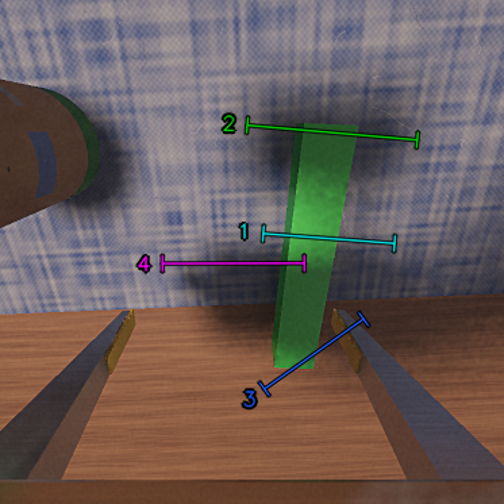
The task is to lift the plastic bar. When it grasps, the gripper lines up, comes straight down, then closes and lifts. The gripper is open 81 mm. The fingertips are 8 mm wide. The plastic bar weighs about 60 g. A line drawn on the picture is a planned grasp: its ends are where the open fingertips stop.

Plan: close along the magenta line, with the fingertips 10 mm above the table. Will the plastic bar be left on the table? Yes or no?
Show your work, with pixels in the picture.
Open fingertips: (162, 263) and (304, 263)
Way in: a finger hits the plastic bar at (308, 263).
Answer: Yes
